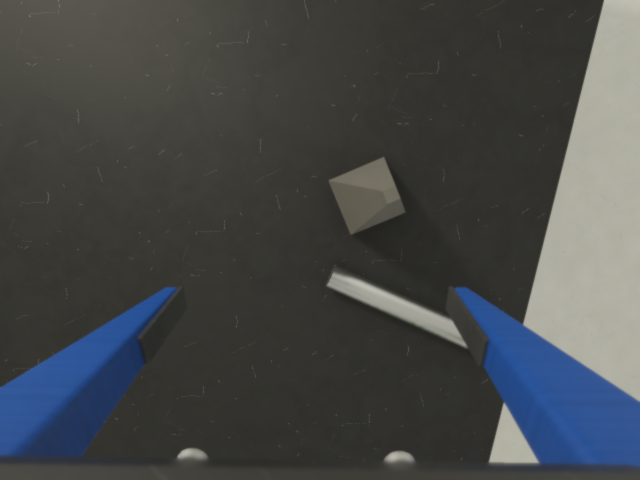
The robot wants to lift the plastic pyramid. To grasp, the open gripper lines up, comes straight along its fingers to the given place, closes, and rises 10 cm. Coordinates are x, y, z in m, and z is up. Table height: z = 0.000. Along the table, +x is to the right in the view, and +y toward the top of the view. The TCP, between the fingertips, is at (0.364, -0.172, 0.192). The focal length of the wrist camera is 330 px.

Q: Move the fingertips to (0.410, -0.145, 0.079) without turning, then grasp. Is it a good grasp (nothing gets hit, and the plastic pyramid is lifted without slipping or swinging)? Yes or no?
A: No
